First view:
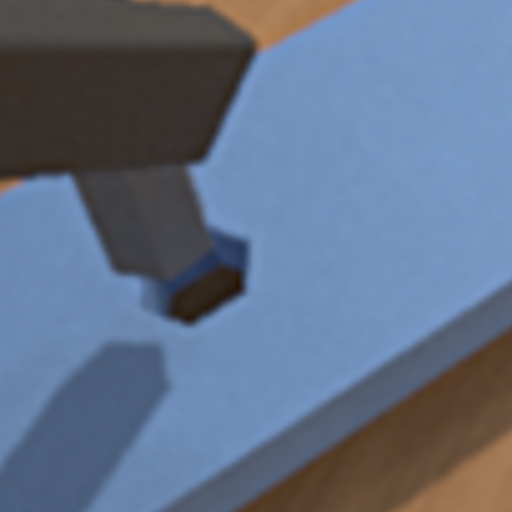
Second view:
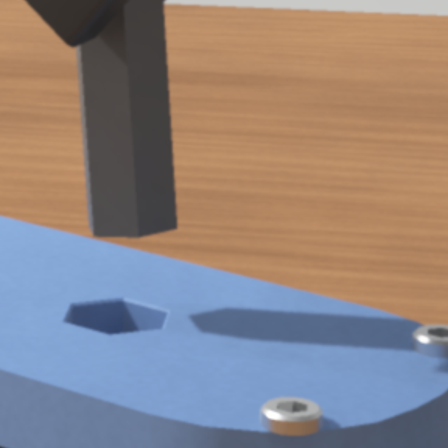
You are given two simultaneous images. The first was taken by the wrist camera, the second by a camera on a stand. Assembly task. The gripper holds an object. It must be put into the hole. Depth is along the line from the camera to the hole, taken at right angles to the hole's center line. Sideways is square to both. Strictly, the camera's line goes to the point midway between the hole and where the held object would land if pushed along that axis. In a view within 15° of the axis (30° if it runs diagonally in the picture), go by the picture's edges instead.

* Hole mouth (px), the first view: [193, 274]
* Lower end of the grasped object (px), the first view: [159, 239]
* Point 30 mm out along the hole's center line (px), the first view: [49, 56]
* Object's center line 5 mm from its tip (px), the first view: [145, 201]
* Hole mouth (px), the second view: [116, 315]
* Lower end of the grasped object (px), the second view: [132, 227]
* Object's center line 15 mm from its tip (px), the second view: [121, 54]
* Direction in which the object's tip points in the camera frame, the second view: [0.08, 0.96, 0.25]
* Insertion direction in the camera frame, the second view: [-0.01, 0.94, 0.33]
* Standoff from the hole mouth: 8 mm
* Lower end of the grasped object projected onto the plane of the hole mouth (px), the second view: [130, 314]
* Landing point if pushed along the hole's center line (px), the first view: [192, 287]
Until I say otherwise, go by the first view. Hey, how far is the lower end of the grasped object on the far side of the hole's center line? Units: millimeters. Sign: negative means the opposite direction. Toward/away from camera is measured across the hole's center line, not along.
-1
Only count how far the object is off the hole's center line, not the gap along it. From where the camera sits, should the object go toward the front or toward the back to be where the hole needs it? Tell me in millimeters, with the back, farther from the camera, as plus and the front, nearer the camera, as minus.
+1 mm
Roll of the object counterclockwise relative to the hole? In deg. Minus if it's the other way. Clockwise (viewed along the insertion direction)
14
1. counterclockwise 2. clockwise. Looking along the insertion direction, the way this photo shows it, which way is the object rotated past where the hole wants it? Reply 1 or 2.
1
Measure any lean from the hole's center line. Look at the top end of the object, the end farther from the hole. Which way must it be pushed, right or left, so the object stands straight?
Left
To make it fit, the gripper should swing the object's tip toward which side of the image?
Right
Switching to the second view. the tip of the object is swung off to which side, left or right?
right
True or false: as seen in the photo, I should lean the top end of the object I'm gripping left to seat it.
False
